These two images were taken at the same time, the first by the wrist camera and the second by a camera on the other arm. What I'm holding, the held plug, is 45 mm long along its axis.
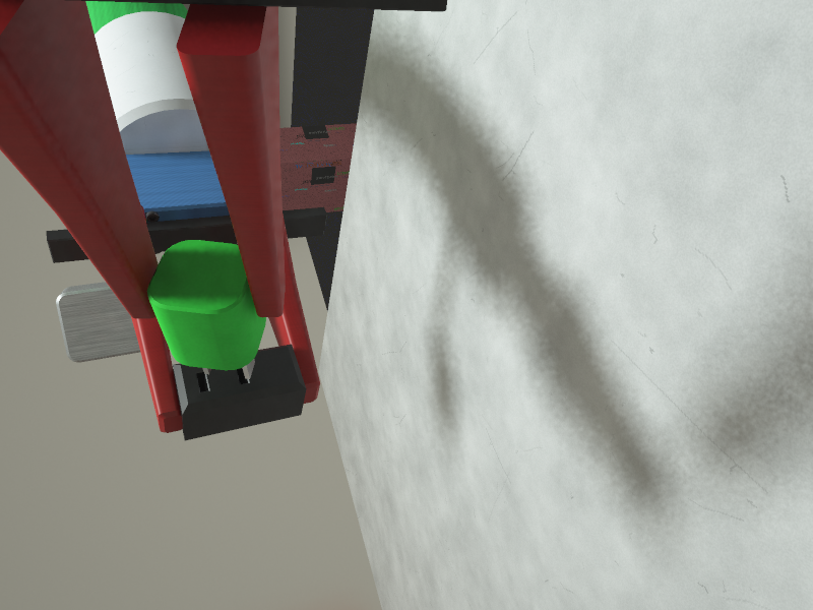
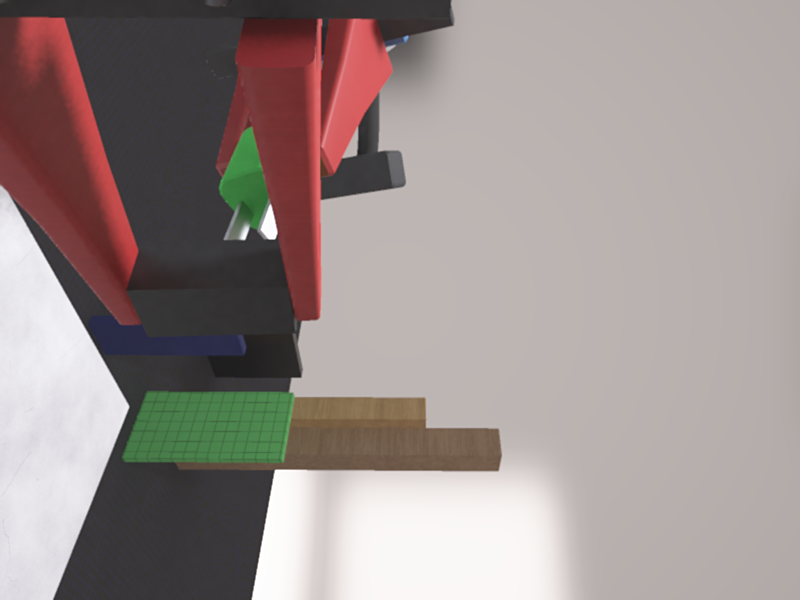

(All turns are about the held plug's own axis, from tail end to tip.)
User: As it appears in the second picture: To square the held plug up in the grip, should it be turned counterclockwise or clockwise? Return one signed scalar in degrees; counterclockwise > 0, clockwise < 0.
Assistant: -9

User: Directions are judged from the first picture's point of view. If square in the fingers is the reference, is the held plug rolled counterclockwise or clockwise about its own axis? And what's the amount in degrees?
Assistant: Clockwise, 9 deg

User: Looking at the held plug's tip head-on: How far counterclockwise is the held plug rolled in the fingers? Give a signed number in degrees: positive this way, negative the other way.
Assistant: +9

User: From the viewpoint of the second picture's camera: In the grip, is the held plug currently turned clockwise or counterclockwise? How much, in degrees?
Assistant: Counterclockwise, 9 deg
